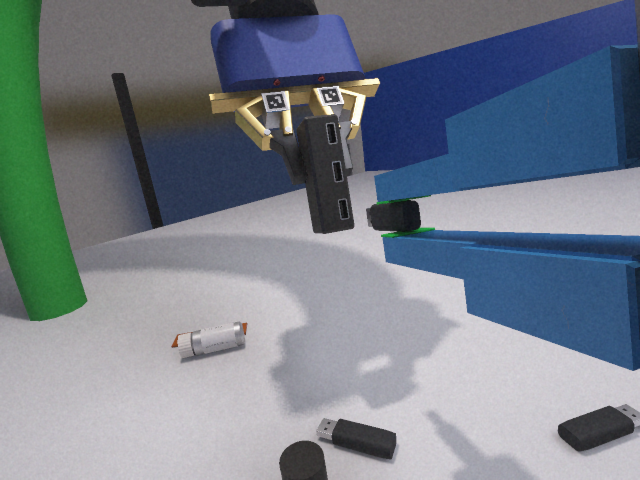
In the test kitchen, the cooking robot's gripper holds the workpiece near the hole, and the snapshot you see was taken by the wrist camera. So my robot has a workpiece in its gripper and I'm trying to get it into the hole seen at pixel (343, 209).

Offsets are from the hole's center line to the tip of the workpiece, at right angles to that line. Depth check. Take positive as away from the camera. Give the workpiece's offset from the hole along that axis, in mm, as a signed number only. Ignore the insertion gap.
+12.2
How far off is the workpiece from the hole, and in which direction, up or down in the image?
7.4 mm down
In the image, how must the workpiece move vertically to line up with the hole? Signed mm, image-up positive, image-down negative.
+7.4 mm
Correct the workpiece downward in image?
No
